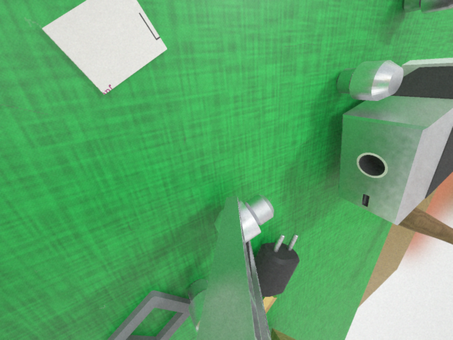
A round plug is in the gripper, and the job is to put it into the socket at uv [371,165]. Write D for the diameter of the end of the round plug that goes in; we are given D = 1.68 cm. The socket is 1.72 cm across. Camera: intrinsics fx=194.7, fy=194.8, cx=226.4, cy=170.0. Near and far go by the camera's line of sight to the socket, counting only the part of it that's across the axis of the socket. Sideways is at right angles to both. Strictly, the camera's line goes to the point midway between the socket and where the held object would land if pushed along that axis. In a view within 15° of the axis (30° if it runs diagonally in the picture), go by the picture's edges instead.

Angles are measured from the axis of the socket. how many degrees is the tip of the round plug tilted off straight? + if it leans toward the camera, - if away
+10°
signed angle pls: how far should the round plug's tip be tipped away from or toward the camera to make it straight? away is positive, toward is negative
+10°
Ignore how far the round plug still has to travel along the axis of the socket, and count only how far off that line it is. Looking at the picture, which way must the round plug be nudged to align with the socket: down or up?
Down
